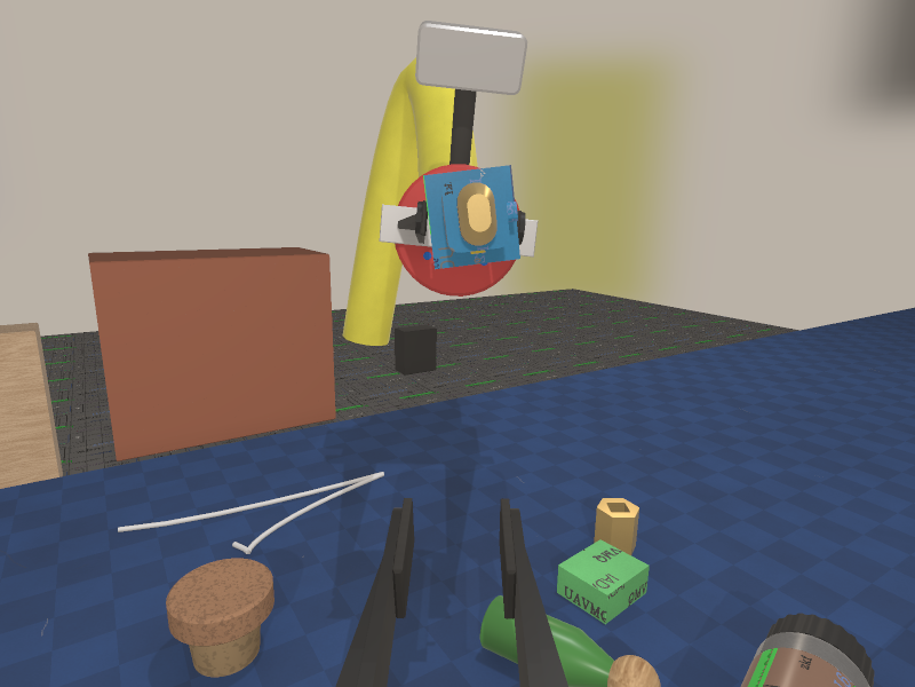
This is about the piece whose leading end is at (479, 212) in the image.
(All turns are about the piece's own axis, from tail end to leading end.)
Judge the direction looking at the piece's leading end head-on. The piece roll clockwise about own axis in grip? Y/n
no
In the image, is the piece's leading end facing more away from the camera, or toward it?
toward
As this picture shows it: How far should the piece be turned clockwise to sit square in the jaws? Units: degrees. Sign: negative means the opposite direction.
+12
